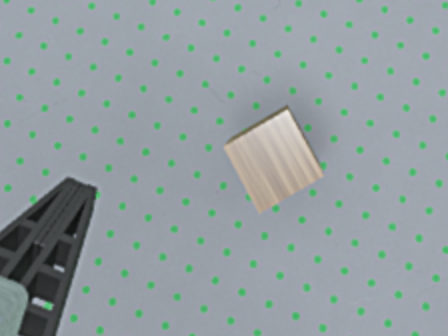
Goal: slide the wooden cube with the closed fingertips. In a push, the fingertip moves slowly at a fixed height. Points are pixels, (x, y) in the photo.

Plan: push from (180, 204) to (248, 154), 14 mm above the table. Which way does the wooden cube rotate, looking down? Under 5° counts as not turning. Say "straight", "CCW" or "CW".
CW
